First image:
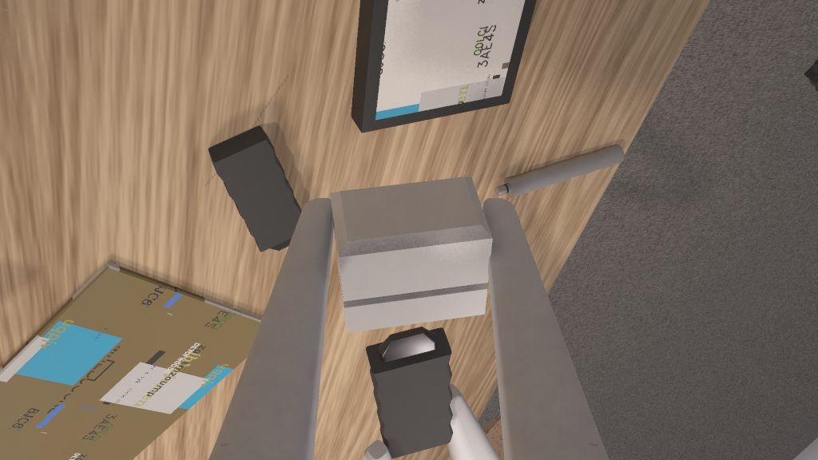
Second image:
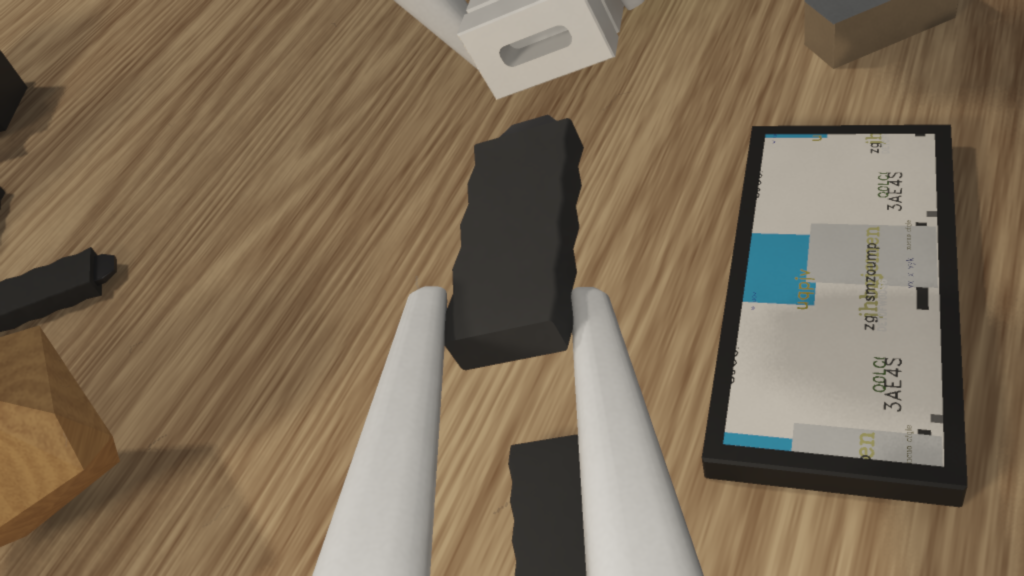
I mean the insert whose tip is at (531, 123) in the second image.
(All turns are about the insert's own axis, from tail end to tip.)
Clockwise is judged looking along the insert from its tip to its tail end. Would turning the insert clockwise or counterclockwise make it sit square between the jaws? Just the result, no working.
Counterclockwise

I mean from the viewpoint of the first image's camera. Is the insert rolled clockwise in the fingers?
Yes

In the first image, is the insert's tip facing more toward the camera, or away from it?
Toward

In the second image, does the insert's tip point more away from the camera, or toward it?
Away
